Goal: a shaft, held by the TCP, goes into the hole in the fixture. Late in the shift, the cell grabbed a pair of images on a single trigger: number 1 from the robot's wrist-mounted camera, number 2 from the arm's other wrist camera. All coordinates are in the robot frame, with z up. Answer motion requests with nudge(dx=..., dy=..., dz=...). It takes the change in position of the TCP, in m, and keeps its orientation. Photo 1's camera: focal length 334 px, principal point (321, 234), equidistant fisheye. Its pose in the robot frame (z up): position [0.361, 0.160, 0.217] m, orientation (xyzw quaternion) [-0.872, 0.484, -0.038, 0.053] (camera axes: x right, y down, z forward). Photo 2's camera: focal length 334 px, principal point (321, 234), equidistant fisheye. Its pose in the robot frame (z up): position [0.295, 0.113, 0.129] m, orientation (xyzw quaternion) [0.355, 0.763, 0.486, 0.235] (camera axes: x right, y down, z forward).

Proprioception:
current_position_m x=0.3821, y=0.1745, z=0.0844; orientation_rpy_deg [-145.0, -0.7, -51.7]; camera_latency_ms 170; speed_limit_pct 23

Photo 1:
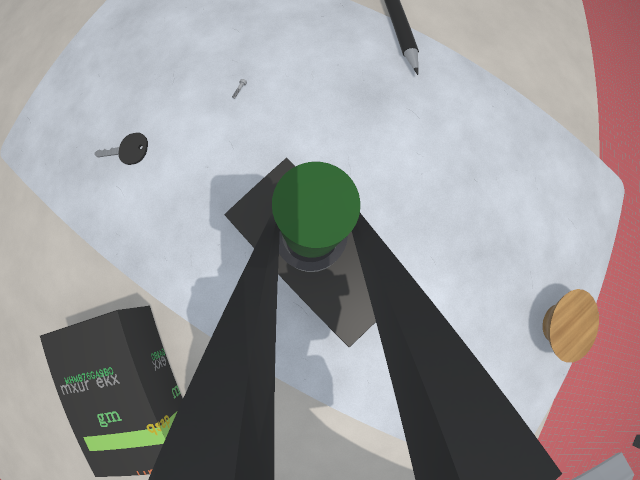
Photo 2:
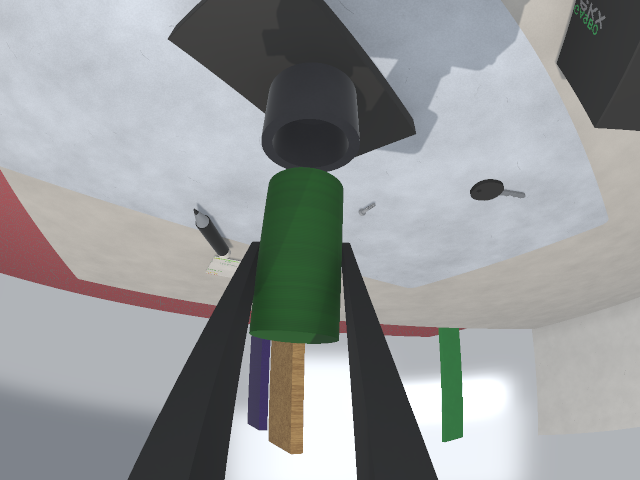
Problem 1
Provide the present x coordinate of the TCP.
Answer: 0.3821 m
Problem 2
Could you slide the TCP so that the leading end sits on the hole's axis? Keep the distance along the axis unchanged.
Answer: nudge(dx=-0.0002, dy=0.0011, dz=0.0000)
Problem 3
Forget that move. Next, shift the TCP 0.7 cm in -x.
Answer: nudge(dx=-0.0070, dy=0.0000, dz=0.0000)
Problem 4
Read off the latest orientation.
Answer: [-145.0, -0.7, -51.7]
